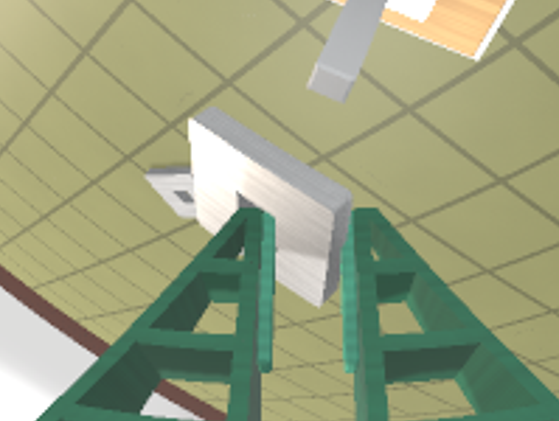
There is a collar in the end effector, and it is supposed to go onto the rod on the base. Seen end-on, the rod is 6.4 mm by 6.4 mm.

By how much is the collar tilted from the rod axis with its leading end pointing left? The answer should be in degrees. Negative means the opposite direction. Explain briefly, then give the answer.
Leading end at [275, 202]
10 mm back along its center line: [228, 241]
If it were straight, that would be at [249, 255]
The difference has a component of 25.3 px left
At about 7.33 px/mm, that's 25.3 / 7.33 = 3.5 mm
Its rear end leans asin(3.5 / 10) = 20° that way, so its leading end points right
Answer: -20
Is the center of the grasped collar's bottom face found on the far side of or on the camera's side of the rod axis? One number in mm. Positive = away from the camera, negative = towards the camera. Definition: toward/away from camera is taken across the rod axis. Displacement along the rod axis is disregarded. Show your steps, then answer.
Leading end at [275, 202], rod at [329, 85]
Gap along the axis ≈ 15.8 mm
Pushed straight on, it lands at [310, 128]
Its miss has a component of 46.8 px away from the camera
Scale that way ≈ 4.08 px/mm
Offset = 46.8 / 4.08 = 11.5 mm
Answer: 11.5
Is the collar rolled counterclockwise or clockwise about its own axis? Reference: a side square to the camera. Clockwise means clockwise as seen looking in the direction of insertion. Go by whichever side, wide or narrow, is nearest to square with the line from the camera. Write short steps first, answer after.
Across its leading end, its midline runs from [213, 159] to [346, 246]
Square to the camera, that would run from [218, 139] to [335, 263]
So it's rolled about 26° counterclockwise
Answer: Counterclockwise
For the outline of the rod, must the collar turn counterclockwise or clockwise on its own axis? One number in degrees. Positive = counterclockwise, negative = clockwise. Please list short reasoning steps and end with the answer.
Across its leading end, its midline runs from [213, 159] to [346, 246]
Matched to the rod, that would run from [214, 147] to [341, 257]
So it's rolled about 15° counterclockwise
Answer: -15
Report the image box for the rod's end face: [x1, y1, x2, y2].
[309, 67, 351, 102]
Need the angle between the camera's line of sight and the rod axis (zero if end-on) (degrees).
48
